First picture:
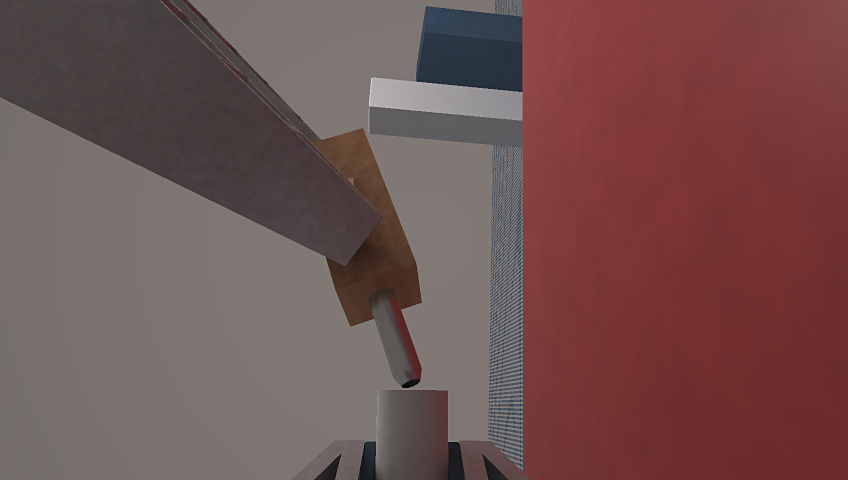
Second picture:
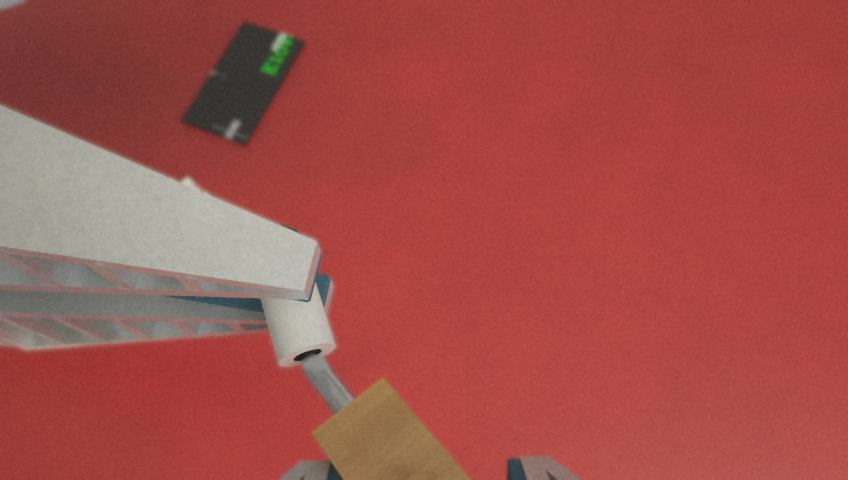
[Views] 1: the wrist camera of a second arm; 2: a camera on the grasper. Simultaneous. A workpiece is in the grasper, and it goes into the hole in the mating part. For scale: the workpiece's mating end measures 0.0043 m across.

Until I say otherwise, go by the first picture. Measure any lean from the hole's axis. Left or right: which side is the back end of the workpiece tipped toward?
Left
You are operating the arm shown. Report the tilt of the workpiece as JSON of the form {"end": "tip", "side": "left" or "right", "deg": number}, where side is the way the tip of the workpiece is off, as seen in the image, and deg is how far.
{"end": "tip", "side": "right", "deg": 19}
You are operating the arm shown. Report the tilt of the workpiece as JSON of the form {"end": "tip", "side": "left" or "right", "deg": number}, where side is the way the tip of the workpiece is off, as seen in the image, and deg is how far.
{"end": "tip", "side": "right", "deg": 19}
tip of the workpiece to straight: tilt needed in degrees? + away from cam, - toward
+20°
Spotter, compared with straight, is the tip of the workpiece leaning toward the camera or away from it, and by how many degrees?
Toward the camera, 20°
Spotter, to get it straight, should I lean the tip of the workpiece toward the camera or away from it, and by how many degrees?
Away from the camera, 20°
